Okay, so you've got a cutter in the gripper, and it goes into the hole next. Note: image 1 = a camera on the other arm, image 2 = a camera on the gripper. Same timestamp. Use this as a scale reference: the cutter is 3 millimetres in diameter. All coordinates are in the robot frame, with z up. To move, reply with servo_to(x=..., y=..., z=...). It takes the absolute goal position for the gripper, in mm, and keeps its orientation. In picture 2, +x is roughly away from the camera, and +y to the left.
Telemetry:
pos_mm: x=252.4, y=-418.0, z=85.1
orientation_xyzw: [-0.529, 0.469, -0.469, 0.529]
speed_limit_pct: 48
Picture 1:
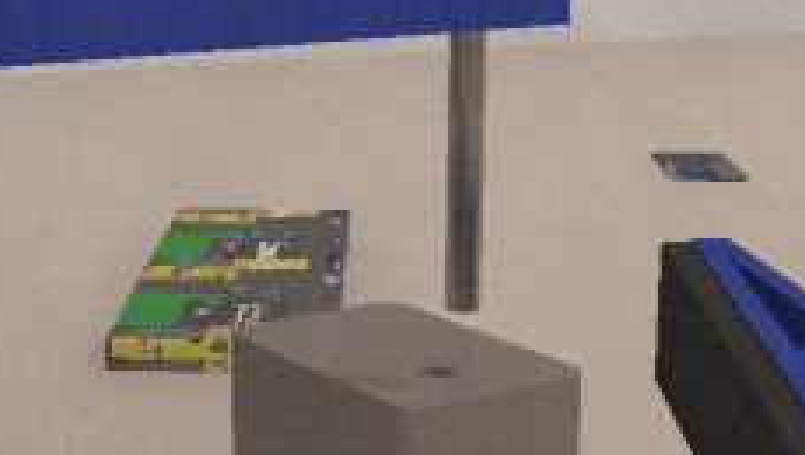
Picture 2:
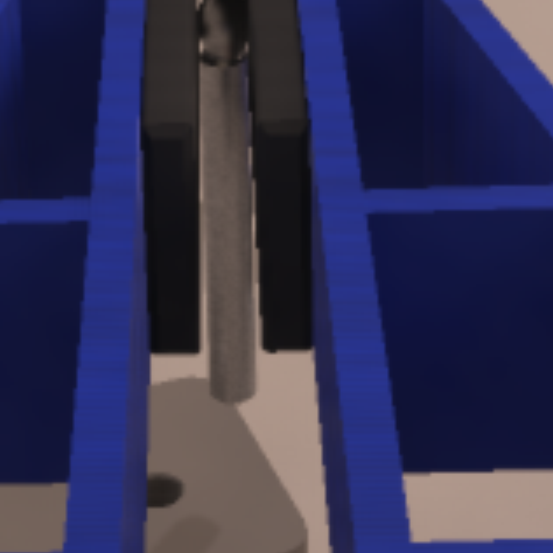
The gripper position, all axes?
x=252.4, y=-418.0, z=85.1
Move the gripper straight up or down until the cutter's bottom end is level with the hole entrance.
servo_to(x=252.4, y=-418.0, z=78.4)
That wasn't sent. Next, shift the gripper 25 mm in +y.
servo_to(x=252.4, y=-393.0, z=85.1)
